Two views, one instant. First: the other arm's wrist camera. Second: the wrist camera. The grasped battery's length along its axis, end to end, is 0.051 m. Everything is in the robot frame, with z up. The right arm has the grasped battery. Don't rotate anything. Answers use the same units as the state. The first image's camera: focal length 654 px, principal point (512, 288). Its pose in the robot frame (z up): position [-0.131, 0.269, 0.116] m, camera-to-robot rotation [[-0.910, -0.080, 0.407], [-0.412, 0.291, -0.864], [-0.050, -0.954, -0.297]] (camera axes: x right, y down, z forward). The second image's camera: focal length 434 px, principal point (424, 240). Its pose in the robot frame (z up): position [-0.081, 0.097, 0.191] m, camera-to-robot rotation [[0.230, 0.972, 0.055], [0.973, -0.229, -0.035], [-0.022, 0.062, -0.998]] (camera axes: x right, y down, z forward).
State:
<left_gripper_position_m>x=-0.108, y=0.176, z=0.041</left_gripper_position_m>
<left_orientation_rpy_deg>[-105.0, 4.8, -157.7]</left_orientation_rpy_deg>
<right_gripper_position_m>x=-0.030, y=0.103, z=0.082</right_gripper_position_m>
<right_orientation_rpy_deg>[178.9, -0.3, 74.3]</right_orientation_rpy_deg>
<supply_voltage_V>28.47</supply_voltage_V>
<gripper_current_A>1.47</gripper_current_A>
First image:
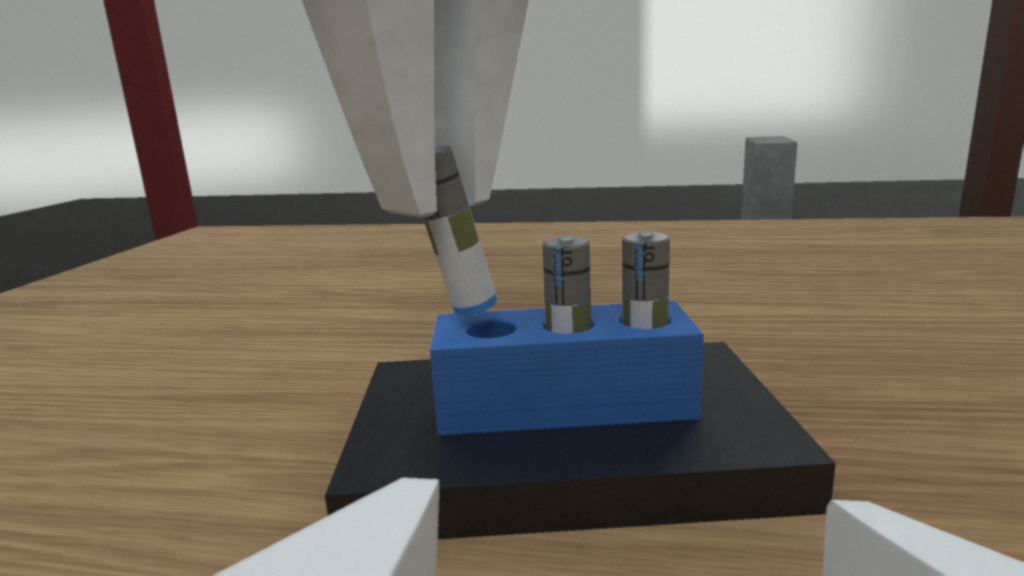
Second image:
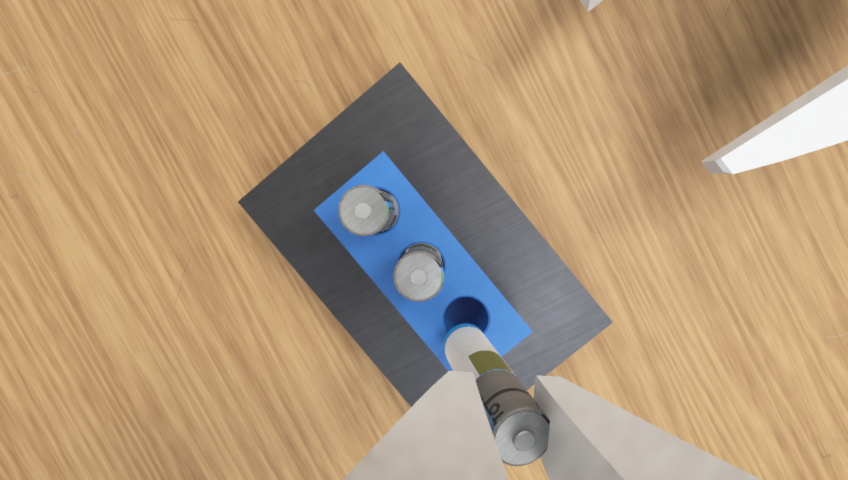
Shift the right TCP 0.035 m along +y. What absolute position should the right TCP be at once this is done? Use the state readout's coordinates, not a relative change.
x=-0.030, y=0.138, z=0.082
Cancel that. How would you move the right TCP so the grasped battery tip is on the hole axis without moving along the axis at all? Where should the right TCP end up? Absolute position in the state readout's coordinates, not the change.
x=-0.036, y=0.106, z=0.082
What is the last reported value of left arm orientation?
[-105.0, 4.8, -157.7]
